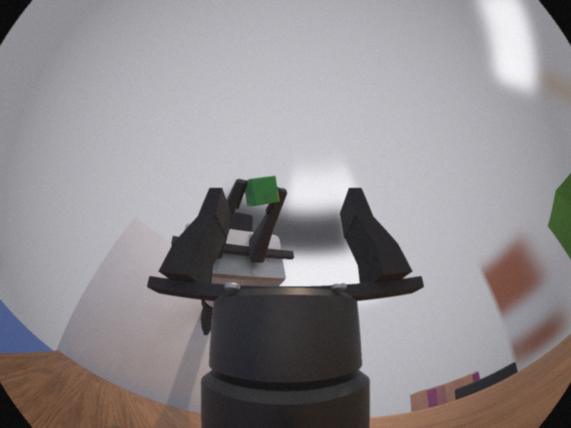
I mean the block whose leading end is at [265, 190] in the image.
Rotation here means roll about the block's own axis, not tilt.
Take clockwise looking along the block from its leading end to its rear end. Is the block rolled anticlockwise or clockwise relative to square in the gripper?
Anticlockwise
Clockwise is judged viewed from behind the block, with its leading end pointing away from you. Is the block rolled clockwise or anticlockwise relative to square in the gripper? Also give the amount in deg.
20° clockwise
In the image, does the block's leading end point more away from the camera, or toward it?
Toward
